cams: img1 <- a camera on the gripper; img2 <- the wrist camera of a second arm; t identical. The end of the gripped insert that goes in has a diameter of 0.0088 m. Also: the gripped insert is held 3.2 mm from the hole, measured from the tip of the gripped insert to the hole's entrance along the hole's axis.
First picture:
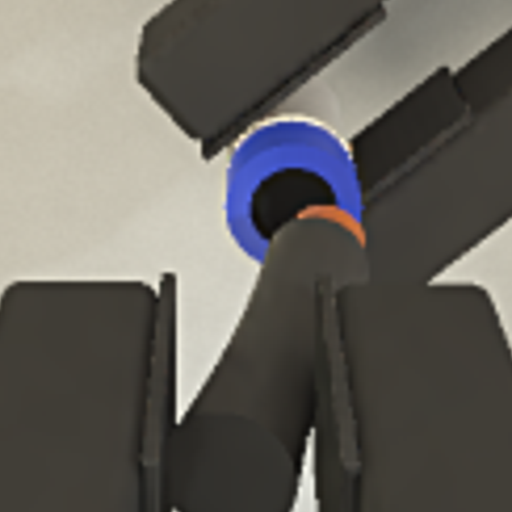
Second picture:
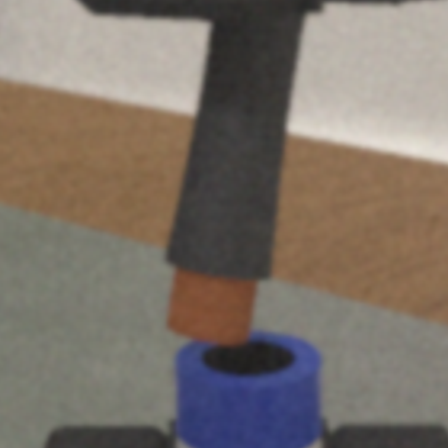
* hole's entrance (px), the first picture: [293, 208]
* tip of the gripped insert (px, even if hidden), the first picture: [327, 240]
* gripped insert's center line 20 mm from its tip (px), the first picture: [293, 320]
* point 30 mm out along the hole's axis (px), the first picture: [307, 341]
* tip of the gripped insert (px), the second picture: [207, 333]
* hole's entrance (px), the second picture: [248, 357]
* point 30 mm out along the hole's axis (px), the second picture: [245, 69]
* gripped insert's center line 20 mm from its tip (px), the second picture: [238, 140]
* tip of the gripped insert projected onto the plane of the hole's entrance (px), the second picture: [207, 362]
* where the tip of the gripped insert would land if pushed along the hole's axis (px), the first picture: [325, 228]
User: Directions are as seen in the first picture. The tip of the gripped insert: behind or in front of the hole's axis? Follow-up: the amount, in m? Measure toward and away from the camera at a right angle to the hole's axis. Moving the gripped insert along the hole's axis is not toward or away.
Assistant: 0.003 m behind
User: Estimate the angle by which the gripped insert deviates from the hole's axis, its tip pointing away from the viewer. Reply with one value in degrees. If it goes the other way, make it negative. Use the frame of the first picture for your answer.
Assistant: 4
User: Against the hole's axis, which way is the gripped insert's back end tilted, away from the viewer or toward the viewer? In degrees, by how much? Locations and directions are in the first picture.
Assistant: 4° toward
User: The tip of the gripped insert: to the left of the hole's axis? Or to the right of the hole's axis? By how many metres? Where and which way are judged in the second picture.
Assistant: 0.004 m left
